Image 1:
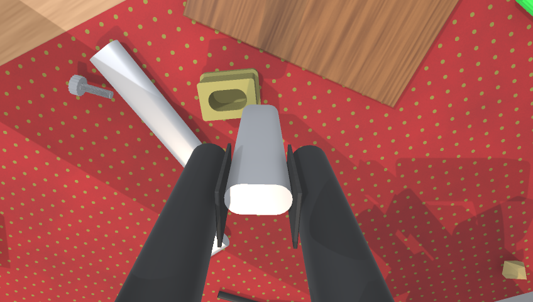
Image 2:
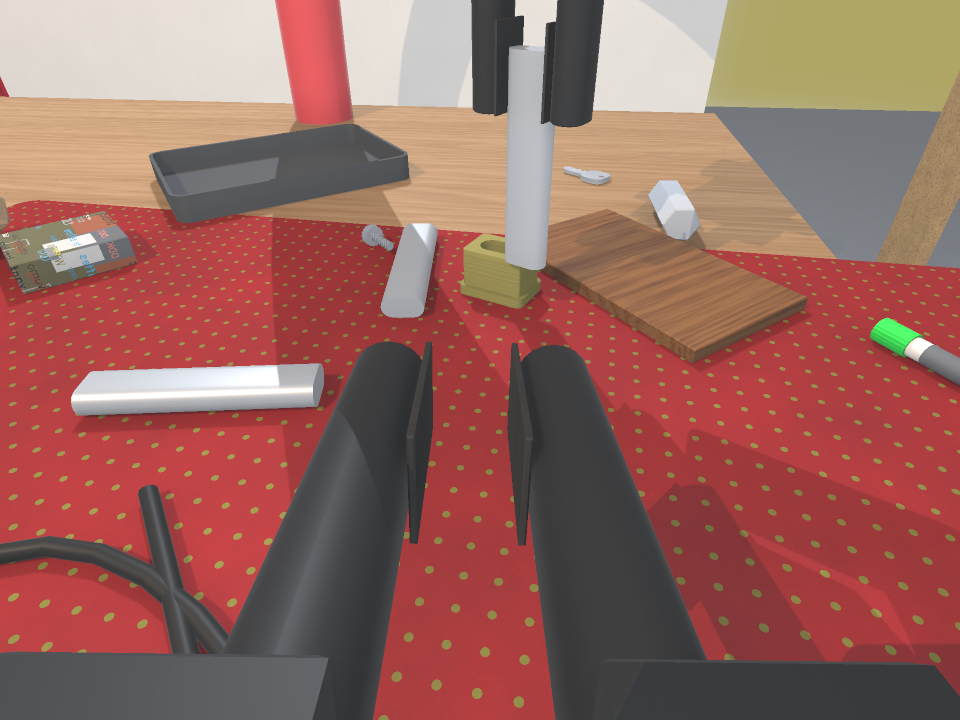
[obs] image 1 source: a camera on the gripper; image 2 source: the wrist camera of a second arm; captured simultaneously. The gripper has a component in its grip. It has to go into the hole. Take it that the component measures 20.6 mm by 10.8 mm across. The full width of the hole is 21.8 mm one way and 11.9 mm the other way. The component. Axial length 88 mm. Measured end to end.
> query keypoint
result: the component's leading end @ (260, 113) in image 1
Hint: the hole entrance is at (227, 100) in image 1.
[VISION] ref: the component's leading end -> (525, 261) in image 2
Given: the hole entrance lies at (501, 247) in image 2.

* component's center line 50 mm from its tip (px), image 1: (259, 148)
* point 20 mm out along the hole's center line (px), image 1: (223, 110)
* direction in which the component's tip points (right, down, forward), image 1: [0.00, -0.41, 0.91]
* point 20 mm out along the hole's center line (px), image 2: (501, 207)
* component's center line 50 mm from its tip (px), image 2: (529, 152)
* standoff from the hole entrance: 0.2 mm
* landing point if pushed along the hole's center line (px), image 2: (525, 262)
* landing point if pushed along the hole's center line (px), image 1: (260, 113)

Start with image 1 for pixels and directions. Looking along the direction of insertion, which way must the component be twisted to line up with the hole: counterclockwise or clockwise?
counterclockwise

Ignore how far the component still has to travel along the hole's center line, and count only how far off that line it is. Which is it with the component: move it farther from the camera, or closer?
Move it closer to the camera, 3.6 mm.

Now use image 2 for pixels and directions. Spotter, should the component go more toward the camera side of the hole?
No

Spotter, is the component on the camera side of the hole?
Yes
